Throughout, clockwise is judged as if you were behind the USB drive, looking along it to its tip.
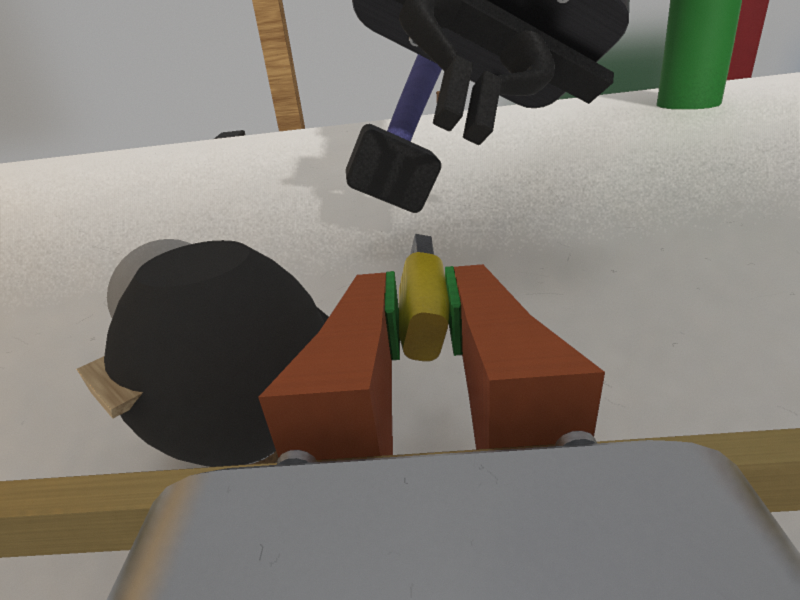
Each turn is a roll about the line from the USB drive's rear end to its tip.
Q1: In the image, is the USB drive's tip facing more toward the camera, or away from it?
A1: away
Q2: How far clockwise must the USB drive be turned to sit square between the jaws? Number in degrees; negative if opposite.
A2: -16.1
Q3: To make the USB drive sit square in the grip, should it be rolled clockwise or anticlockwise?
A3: anticlockwise
